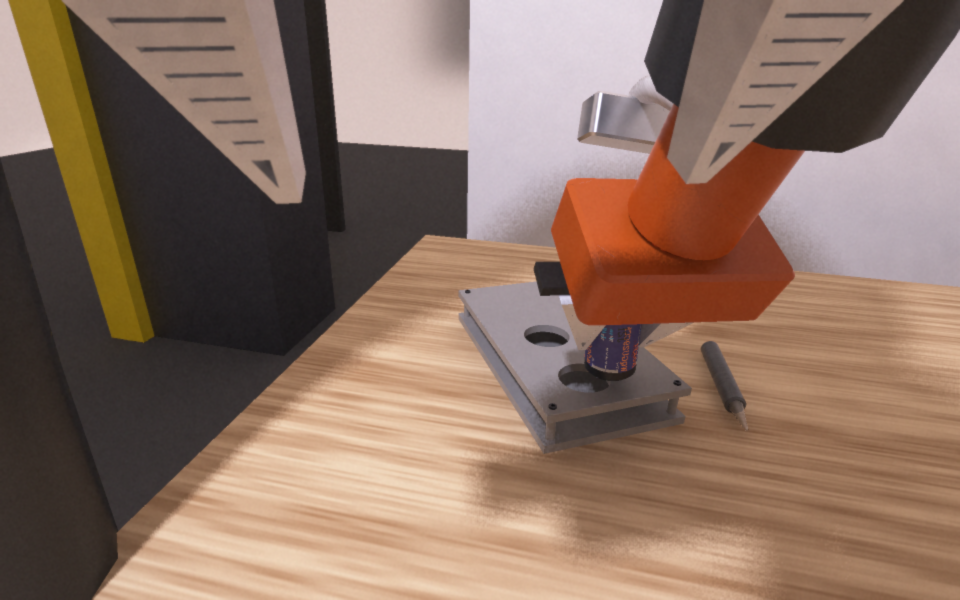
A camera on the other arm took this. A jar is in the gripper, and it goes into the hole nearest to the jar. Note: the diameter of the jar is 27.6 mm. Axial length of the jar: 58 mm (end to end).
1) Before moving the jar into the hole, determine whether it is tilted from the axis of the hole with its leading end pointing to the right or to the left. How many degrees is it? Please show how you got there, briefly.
Leading end at (609, 368)
20 mm back along its center line: (612, 337)
If it were straight, that would be at (614, 336)
The difference has a component of 1.5 px to the left
At about 1.94 px/mm, that's 1.5 / 1.94 = 0.8 mm
Its top leans asin(0.8 / 20) = 2° that way, so its leading end points to the right
Answer: 2° right
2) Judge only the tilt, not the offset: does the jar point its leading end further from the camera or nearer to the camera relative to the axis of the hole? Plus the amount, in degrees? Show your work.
Leading end at (609, 368)
20 mm back along its center line: (612, 337)
If it were straight, that would be at (614, 336)
The difference has a component of 1.2 px nearer to the camera
At about 0.88 px/mm, that's 1.2 / 0.88 = 1.4 mm
Its top leans asin(1.4 / 20) = 4° that way, so its leading end points further from the camera
Answer: 4° further
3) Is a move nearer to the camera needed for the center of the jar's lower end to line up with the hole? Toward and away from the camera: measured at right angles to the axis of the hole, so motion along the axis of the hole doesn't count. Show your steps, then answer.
Leading end at (609, 368), hole at (584, 377)
Gap along the axis ≈ 6.3 mm
Pushed straight in, it lands at (608, 377)
Its miss has a component of 3.5 px further from the camera
Scale that way ≈ 0.97 px/mm
Offset = 3.5 / 0.97 = 3.6 mm
Answer: yes
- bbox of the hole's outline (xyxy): [558, 363, 610, 392]
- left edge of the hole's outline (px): (558, 373)
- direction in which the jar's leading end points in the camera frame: [0.03, 0.88, 0.48]
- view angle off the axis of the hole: 58°
